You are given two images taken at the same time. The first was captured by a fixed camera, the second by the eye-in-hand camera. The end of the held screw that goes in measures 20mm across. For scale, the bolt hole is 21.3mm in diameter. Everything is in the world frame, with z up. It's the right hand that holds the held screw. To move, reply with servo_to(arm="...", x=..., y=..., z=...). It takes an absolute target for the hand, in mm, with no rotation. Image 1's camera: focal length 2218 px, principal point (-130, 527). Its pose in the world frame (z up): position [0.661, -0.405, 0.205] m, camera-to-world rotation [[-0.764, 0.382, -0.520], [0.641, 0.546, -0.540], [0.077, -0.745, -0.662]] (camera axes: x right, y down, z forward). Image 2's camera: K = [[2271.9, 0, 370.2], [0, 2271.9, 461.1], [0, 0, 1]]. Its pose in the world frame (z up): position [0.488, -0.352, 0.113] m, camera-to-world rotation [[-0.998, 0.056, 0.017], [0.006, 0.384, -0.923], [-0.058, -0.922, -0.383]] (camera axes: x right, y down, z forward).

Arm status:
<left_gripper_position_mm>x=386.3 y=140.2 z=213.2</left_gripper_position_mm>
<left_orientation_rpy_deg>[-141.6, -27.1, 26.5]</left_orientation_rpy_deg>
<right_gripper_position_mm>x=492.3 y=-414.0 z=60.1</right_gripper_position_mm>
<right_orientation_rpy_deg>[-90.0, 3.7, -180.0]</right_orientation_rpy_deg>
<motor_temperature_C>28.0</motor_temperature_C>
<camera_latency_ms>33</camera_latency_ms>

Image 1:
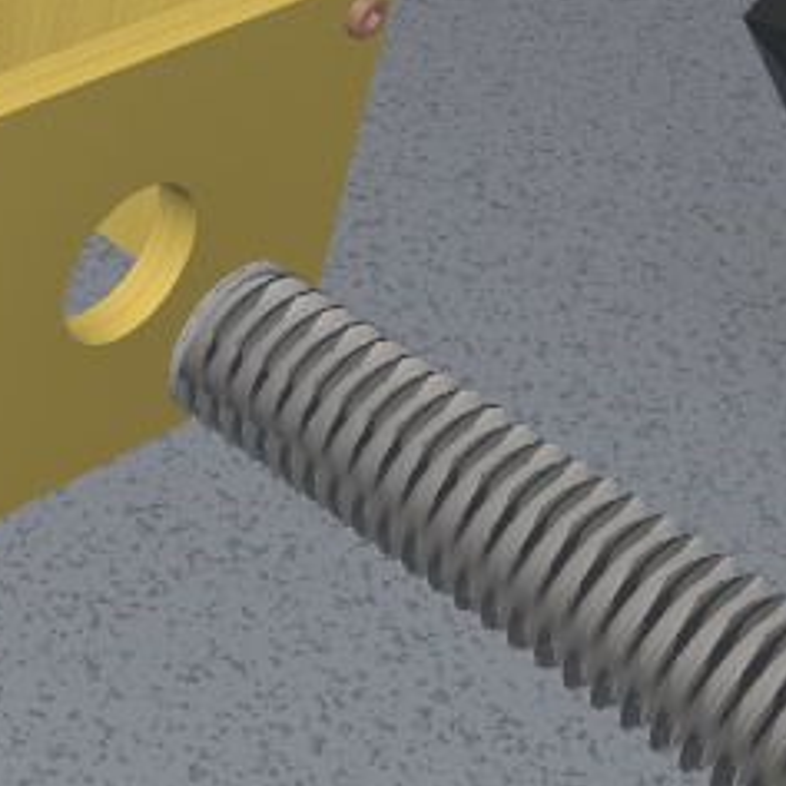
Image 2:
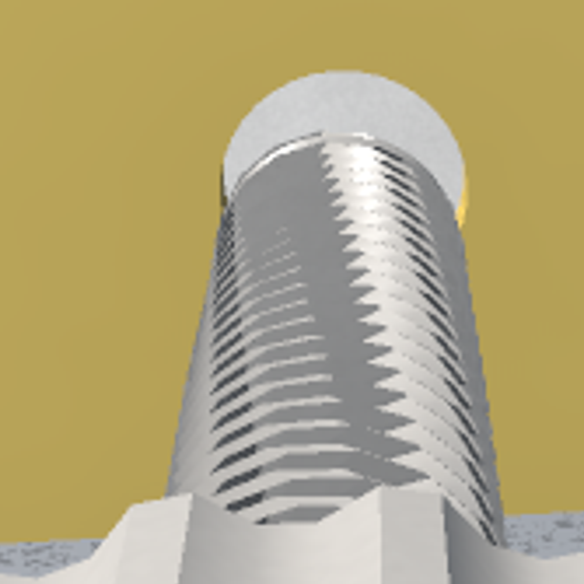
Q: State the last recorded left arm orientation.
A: [-141.6, -27.1, 26.5]
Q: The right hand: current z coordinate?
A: 60.1 mm
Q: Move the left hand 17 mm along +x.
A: servo_to(arm="left", x=403.3, y=140.2, z=213.2)
